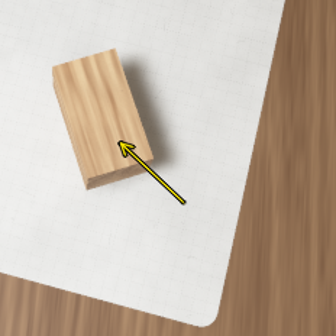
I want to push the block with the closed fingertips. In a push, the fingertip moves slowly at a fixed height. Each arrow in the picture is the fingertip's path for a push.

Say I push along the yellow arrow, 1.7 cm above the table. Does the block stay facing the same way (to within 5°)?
Yes
